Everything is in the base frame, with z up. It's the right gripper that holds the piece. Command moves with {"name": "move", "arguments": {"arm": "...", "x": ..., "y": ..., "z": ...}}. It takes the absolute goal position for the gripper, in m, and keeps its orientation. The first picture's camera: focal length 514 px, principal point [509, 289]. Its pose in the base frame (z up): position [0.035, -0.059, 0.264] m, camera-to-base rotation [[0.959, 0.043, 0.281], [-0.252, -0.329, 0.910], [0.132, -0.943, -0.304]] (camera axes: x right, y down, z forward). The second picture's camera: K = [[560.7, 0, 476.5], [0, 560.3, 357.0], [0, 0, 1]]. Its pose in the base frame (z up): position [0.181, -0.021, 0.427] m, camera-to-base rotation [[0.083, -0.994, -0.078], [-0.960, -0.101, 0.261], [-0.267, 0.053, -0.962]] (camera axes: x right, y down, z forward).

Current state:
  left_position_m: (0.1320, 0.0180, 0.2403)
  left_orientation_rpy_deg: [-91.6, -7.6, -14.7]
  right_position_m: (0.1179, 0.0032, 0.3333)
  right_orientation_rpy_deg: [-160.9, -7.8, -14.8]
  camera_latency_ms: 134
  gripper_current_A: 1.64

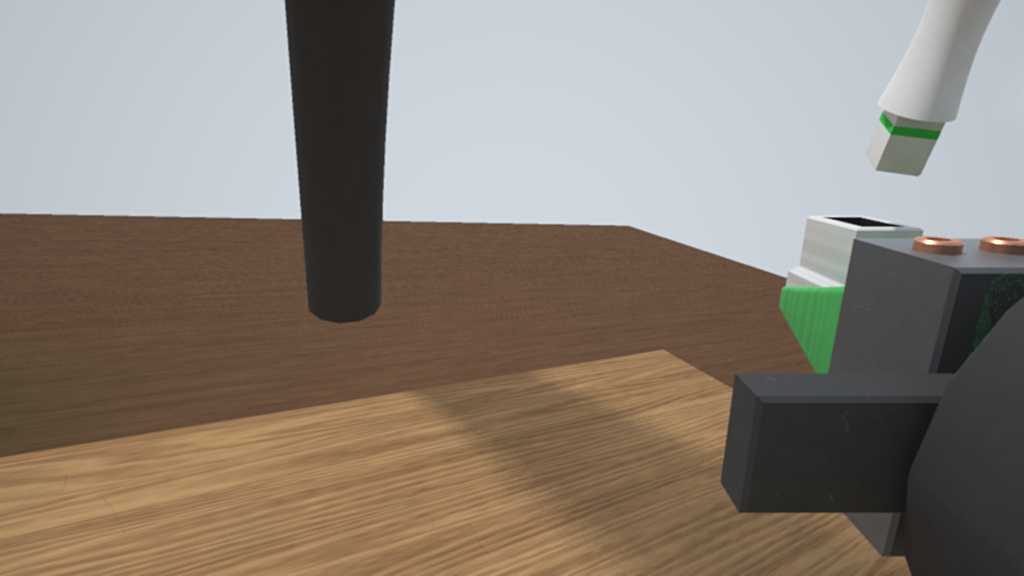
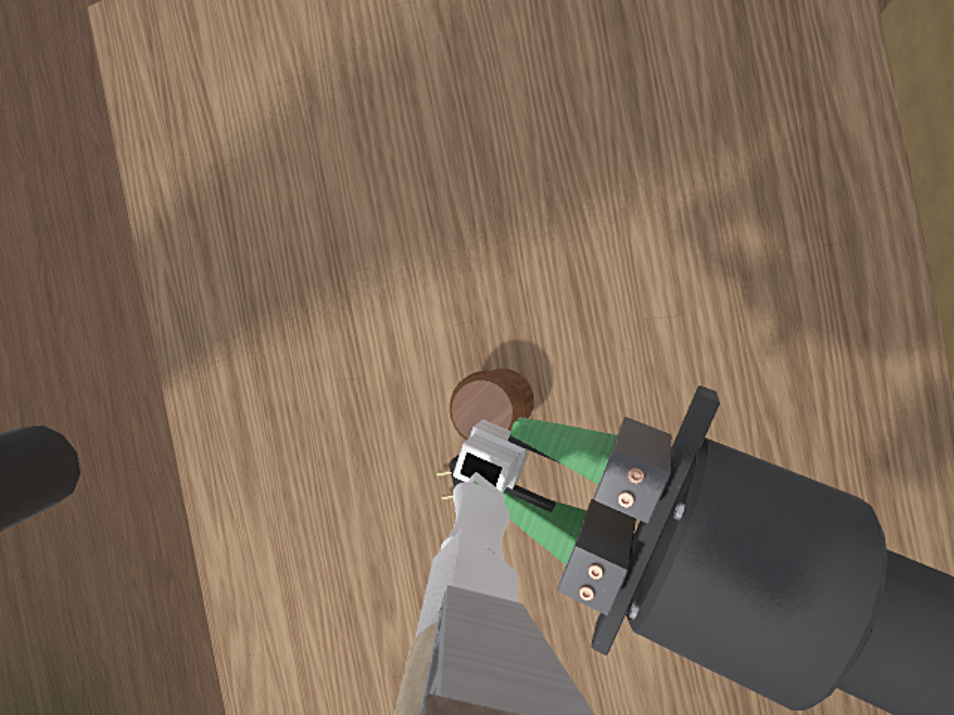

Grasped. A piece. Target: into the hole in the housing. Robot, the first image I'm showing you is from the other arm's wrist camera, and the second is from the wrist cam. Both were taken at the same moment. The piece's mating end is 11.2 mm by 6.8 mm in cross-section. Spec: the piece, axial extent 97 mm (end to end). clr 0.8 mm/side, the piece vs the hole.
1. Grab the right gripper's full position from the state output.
(0.1179, 0.0032, 0.3333)
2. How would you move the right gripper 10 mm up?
{"name": "move", "arguments": {"arm": "right", "x": 0.1179, "y": 0.0032, "z": 0.3433}}
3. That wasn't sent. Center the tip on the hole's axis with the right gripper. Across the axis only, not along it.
{"name": "move", "arguments": {"arm": "right", "x": 0.1190, "y": 0.0080, "z": 0.3331}}
